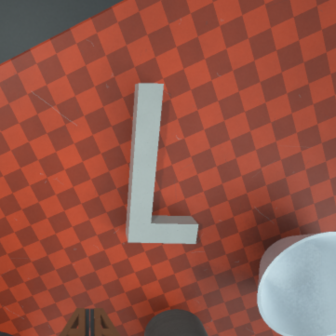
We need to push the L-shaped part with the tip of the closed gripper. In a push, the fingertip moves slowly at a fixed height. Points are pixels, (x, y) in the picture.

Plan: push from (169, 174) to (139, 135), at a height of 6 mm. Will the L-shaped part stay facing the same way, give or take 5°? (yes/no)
no
